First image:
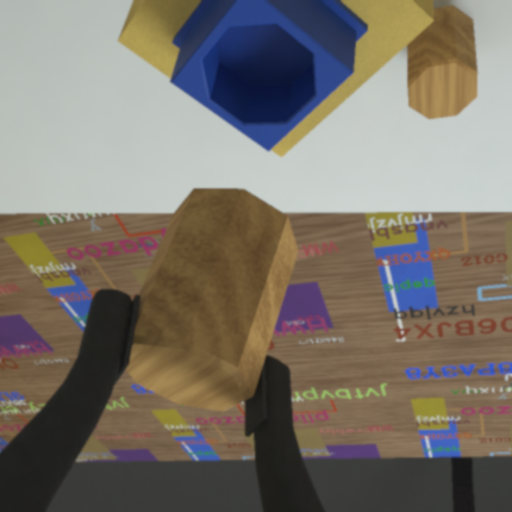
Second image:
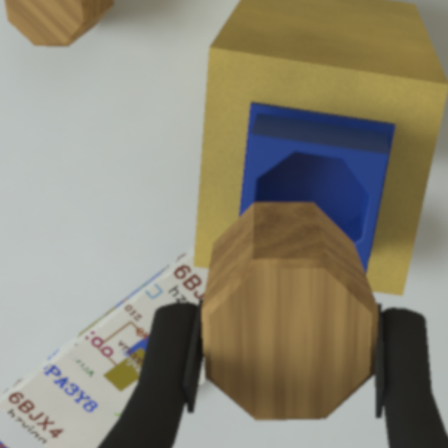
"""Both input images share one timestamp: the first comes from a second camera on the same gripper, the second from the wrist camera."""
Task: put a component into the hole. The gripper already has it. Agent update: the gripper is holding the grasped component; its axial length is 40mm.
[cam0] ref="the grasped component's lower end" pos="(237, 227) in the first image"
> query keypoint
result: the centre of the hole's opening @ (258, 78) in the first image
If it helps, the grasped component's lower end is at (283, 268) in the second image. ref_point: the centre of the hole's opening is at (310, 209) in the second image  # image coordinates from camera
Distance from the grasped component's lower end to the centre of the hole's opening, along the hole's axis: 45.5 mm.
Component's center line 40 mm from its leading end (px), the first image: (181, 379)
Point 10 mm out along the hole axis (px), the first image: (254, 103)
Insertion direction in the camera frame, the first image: [0.15, -0.84, 0.53]
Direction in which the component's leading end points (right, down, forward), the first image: [0.29, -0.85, 0.44]
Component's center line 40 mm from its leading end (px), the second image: (291, 345)
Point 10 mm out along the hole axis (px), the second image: (309, 225)
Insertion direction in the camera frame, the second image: [0.02, -0.52, 0.86]
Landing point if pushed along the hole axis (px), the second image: (295, 188)
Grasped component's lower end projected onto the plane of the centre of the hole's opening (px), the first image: (260, 101)
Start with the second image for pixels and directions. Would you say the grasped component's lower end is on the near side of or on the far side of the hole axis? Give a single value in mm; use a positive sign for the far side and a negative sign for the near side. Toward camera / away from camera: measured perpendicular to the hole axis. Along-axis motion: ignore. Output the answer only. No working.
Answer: -5
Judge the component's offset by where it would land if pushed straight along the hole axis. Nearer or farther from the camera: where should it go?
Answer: farther
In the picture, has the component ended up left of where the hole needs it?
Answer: Yes
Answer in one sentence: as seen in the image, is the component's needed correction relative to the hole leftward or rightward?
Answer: Its needed correction is rightward.
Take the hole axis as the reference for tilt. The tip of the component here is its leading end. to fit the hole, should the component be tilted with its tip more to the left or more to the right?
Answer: right
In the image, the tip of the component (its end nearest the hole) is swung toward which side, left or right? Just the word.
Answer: left
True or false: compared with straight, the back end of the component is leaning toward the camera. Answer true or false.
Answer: true
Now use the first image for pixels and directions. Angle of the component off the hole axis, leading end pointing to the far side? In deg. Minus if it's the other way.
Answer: -6
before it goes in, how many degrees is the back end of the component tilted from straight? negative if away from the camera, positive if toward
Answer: -6°
